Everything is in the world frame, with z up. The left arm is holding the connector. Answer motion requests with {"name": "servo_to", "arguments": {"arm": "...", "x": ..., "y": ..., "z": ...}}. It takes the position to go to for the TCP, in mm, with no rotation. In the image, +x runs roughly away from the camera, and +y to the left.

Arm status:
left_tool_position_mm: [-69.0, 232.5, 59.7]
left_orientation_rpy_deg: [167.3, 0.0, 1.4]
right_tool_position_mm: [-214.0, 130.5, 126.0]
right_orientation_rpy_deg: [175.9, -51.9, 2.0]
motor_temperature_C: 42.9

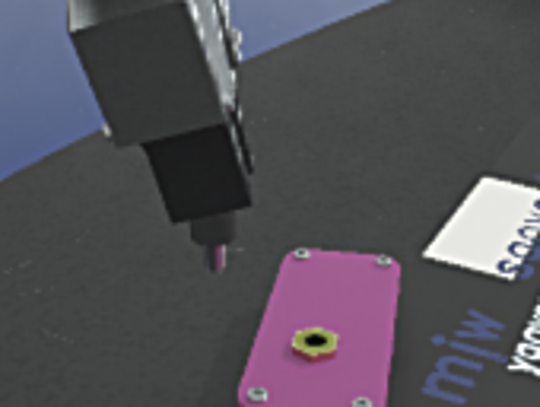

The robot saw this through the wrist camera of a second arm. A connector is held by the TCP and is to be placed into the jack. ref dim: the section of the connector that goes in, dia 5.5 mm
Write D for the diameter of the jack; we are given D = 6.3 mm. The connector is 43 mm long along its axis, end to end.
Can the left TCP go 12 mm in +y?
{"name": "servo_to", "arguments": {"arm": "left", "x": -69.0, "y": 244.5, "z": 59.7}}
